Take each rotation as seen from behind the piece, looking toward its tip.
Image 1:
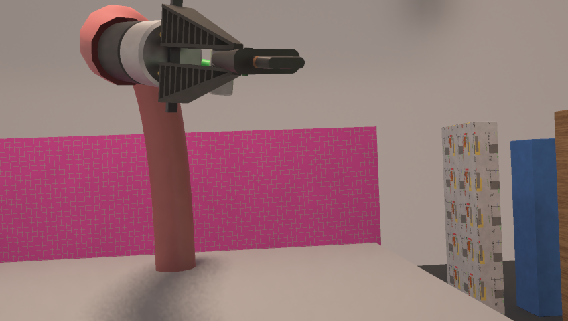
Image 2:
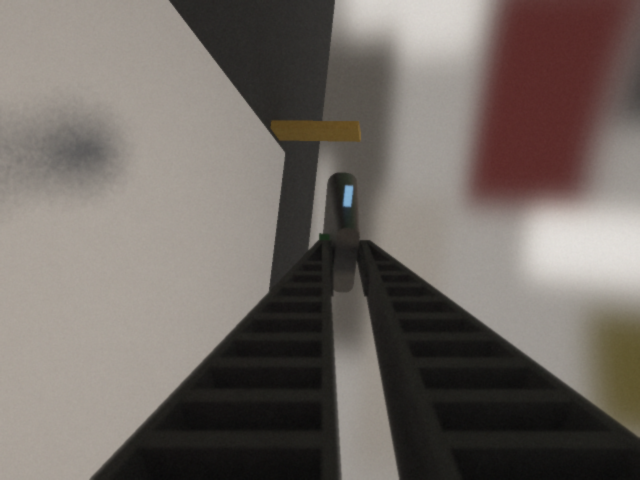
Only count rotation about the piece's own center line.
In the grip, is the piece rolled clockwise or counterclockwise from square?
clockwise
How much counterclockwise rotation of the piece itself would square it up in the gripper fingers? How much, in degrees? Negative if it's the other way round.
4.7
